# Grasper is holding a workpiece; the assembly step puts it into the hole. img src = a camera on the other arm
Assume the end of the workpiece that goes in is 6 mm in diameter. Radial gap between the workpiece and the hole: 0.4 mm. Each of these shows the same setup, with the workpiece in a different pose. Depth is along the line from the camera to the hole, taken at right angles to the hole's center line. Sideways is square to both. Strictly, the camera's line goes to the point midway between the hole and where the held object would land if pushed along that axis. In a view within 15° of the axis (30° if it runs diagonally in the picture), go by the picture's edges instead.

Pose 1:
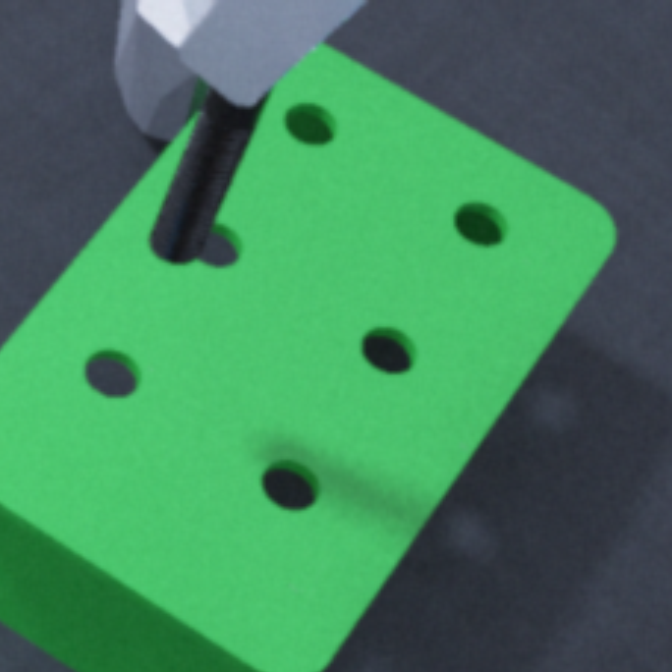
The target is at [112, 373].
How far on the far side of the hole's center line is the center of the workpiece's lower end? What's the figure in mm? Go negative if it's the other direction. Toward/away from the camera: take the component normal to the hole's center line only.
0.0
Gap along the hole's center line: 24.5 mm

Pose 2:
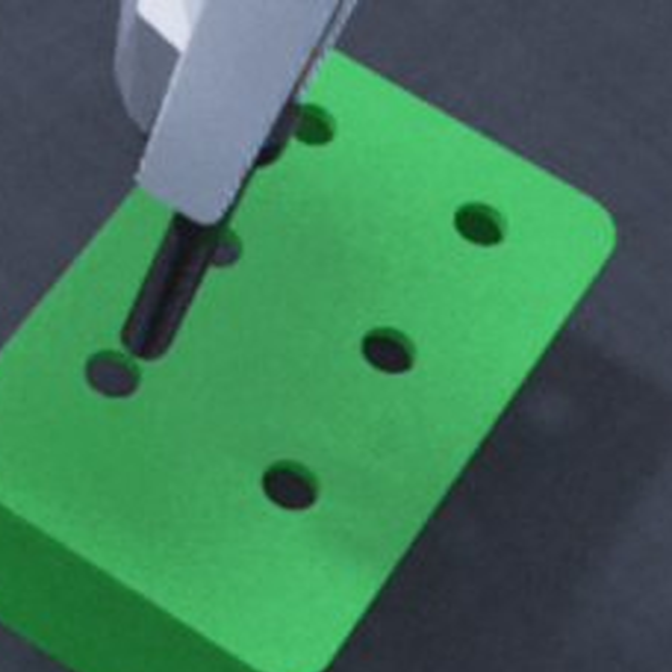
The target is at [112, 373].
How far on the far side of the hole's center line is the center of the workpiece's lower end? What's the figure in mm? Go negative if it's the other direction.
-0.4
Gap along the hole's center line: 8.3 mm

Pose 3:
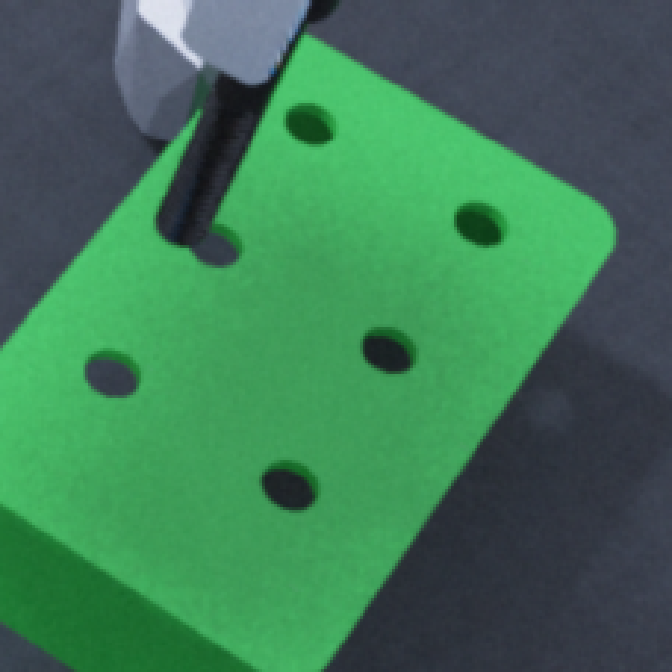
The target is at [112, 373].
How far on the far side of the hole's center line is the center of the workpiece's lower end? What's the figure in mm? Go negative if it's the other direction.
0.0
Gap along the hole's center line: 27.6 mm

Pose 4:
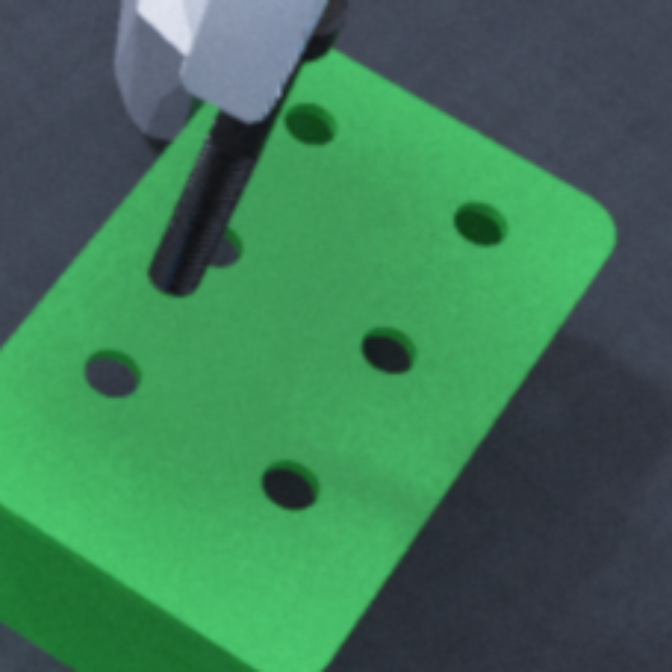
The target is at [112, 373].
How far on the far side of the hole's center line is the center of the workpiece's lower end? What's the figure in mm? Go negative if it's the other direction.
-0.4
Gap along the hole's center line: 20.0 mm

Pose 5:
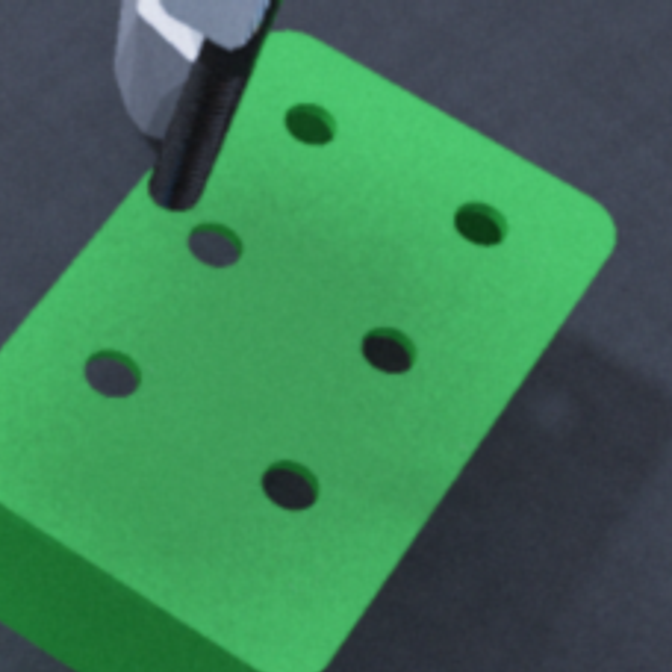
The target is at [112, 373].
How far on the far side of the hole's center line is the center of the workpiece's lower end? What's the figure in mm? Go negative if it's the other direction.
+2.4
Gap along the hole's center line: 29.5 mm

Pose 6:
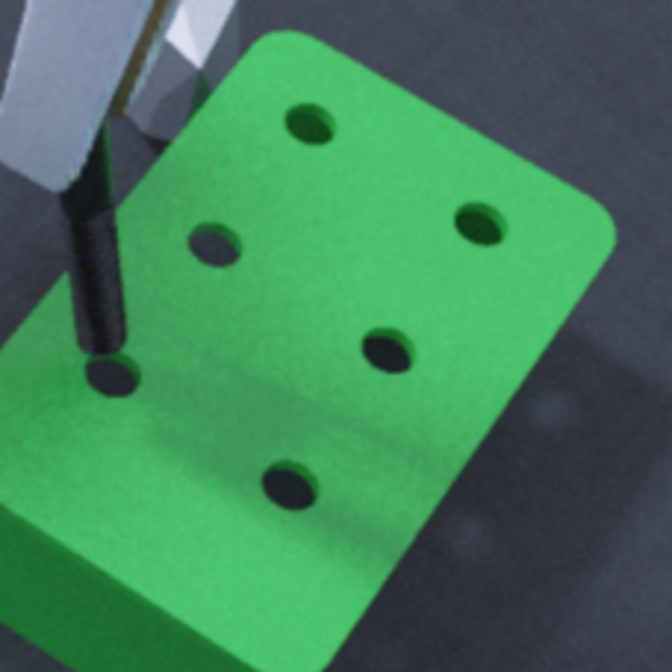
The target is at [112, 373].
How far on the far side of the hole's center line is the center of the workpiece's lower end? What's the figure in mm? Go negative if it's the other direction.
+0.4
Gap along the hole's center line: 4.4 mm

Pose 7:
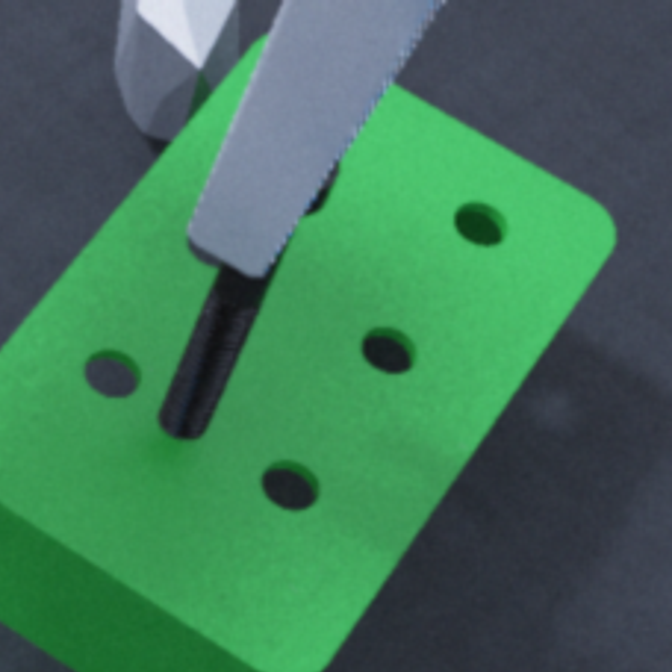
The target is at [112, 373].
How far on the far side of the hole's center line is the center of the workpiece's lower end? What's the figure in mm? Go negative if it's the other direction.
-4.2
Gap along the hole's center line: 2.4 mm

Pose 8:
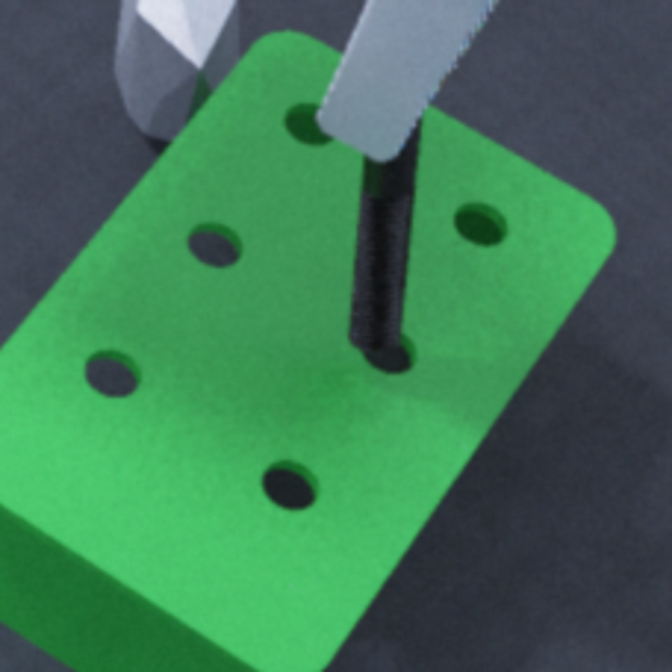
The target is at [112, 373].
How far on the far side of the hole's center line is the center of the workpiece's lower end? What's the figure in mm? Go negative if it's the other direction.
+17.7
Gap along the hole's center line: 4.5 mm
